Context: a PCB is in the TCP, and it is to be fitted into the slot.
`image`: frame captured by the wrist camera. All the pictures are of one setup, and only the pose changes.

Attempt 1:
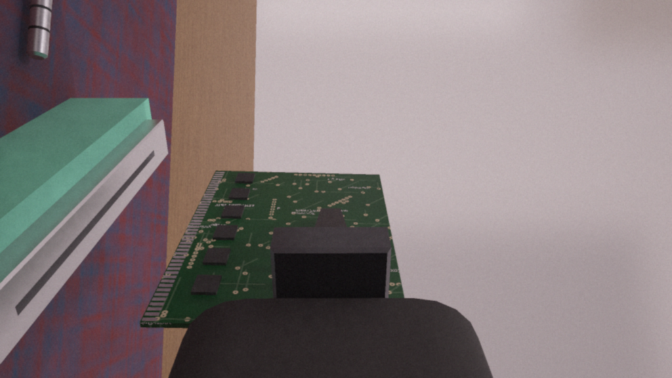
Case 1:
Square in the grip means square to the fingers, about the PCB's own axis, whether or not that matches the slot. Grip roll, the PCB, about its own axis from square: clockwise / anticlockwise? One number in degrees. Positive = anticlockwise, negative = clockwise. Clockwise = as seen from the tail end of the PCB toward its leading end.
0

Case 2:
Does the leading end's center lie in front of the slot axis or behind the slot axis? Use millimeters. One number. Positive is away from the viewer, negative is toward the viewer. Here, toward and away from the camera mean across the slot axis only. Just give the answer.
18.3

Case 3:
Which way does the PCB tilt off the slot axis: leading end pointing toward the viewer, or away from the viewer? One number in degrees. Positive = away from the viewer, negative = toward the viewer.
-1

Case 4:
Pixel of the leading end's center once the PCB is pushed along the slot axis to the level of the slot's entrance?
(128, 229)

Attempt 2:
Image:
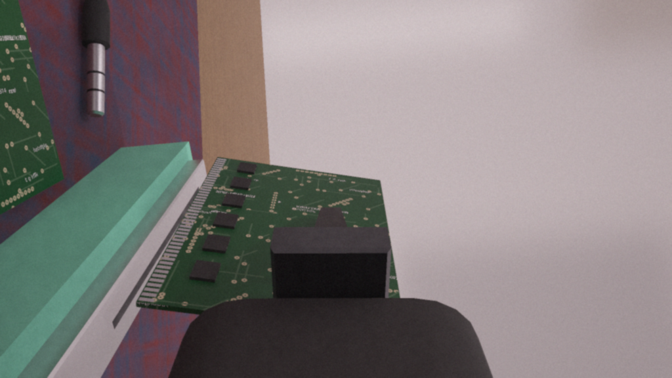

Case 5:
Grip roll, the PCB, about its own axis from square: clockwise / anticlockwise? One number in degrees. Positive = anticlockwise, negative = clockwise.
0

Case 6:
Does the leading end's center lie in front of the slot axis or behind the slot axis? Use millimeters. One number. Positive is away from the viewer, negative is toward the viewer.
-8.1

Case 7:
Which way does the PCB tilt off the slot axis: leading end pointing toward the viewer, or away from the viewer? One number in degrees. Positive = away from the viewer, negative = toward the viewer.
-5

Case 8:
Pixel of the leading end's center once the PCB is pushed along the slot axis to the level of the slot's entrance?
(156, 215)

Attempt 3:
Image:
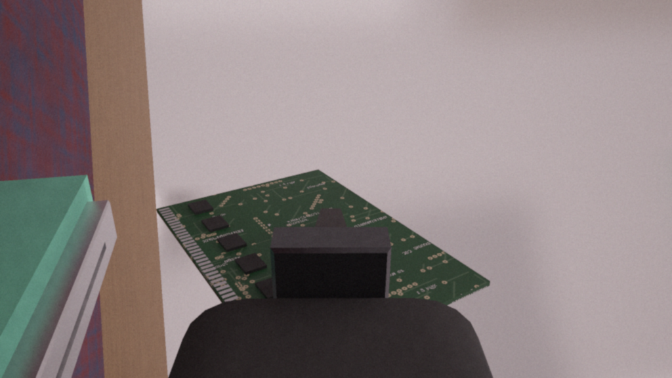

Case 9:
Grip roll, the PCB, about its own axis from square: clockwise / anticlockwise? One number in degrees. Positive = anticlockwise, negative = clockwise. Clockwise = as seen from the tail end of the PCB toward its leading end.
0

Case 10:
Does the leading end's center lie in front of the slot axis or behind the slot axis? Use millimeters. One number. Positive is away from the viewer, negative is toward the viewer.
18.3

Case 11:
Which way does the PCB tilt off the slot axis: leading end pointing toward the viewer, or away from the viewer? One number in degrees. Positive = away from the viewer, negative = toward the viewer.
-17

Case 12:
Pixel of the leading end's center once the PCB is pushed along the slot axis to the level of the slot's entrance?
(89, 288)

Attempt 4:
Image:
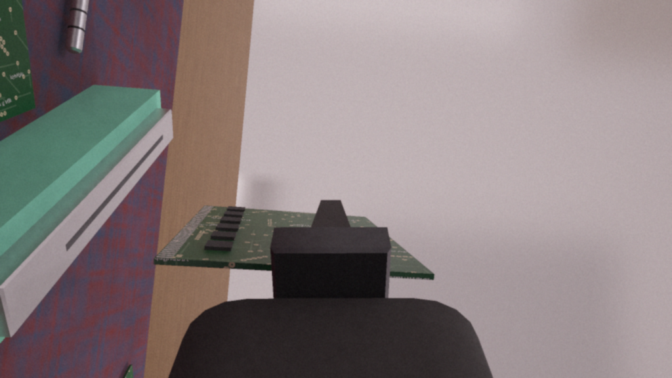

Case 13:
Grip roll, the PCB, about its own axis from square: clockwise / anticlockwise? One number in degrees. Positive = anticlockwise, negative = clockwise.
-20

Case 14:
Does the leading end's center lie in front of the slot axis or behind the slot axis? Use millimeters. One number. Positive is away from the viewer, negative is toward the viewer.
-27.0

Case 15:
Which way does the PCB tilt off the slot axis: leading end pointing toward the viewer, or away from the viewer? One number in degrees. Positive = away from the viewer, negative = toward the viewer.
-6

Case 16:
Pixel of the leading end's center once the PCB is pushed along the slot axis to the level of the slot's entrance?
(90, 220)

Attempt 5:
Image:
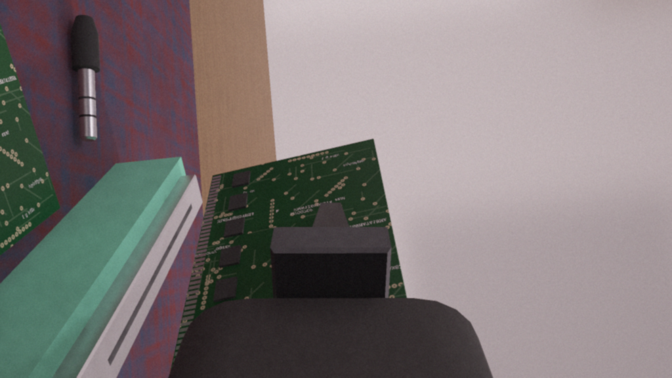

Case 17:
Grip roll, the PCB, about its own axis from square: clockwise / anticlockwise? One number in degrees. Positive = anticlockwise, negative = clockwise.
13

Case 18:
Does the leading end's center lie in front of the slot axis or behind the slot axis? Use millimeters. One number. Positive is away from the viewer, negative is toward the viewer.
-9.8

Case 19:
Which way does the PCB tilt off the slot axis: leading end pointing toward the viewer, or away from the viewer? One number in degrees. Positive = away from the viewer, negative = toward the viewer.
4

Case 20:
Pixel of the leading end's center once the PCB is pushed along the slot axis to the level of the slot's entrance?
(148, 264)

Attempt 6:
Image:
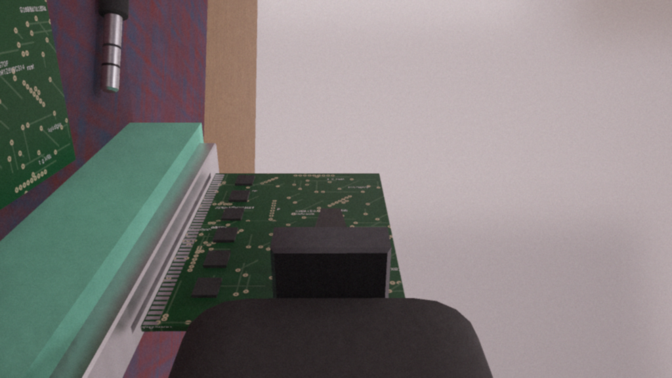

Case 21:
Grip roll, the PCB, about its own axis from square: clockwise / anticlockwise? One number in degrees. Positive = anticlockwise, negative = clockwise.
0

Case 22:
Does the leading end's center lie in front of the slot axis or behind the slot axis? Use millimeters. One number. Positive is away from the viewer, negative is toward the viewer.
-0.1

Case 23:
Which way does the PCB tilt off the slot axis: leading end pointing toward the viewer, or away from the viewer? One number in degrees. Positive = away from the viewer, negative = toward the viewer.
0

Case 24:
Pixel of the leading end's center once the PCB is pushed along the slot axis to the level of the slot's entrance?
(180, 233)

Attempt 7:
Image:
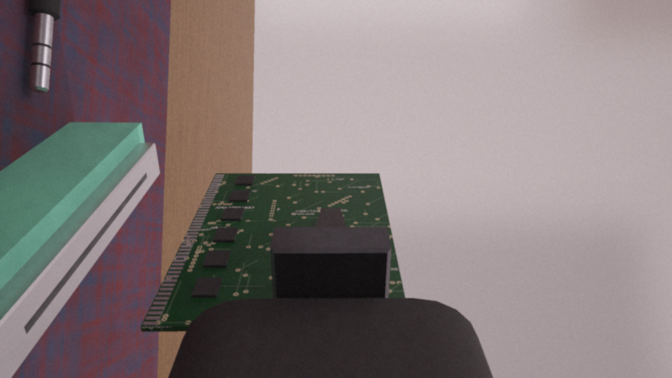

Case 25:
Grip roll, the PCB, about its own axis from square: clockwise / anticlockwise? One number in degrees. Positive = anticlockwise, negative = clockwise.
0

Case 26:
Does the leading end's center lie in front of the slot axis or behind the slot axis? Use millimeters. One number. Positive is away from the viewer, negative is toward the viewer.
0.0

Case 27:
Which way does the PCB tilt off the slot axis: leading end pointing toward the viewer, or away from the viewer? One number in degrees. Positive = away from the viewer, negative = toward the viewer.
0

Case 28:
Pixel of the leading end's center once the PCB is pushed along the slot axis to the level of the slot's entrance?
(101, 233)

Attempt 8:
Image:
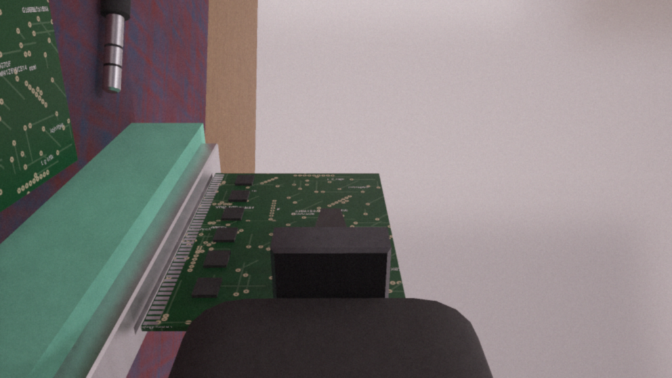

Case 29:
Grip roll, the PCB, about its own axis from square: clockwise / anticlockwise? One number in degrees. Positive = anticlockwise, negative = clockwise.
0

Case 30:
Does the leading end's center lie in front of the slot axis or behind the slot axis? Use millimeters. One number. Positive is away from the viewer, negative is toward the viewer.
0.0

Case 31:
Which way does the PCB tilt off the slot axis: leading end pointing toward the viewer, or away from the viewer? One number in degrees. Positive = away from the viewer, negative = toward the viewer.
0

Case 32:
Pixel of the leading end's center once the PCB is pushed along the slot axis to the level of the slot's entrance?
(183, 232)
